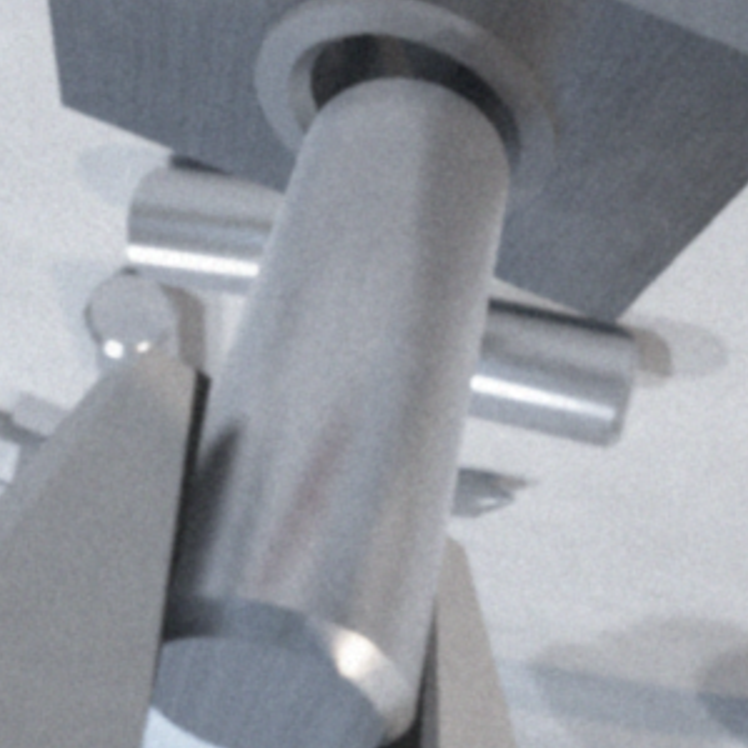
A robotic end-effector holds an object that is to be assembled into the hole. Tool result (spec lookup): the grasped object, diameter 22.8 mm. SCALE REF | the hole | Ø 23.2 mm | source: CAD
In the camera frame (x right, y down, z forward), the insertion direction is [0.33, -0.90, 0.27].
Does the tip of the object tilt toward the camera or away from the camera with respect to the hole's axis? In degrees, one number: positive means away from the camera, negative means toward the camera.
21

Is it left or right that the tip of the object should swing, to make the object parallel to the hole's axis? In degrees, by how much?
Right, 3°
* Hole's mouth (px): (401, 125)
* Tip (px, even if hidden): (407, 164)
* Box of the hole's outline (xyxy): [303, 48, 502, 191]
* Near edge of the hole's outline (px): (426, 59)
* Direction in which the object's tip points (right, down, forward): [0.20, -0.78, 0.59]
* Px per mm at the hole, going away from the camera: 5.5
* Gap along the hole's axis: 4.4 mm
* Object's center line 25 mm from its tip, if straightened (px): (333, 359)
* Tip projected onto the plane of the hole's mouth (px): (419, 131)
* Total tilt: 21°
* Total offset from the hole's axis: 2.1 mm
